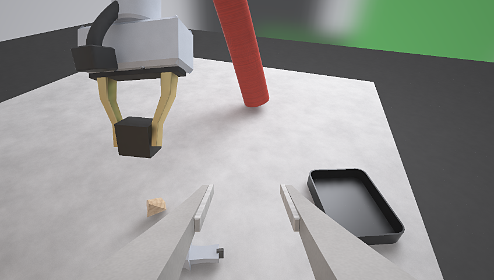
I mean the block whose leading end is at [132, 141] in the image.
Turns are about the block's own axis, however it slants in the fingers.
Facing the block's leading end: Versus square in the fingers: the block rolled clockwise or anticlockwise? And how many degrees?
Clockwise, 8.5°

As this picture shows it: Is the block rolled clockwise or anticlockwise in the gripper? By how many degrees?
Clockwise, 8.5°

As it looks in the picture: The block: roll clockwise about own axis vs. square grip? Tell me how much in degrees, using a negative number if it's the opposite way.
8.5

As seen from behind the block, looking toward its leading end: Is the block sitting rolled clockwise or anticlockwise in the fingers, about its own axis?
Anticlockwise
